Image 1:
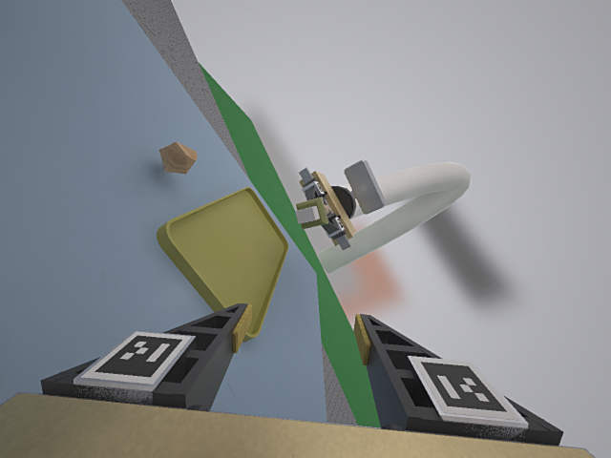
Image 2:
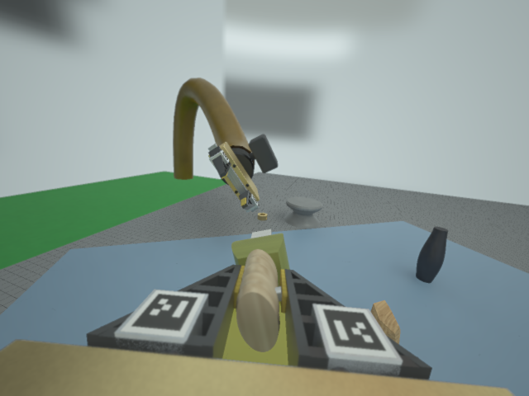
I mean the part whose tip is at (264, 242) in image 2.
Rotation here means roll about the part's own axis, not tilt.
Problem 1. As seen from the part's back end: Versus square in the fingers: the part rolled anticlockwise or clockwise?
Anticlockwise

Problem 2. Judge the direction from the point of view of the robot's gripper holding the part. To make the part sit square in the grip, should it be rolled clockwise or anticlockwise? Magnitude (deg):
16° clockwise
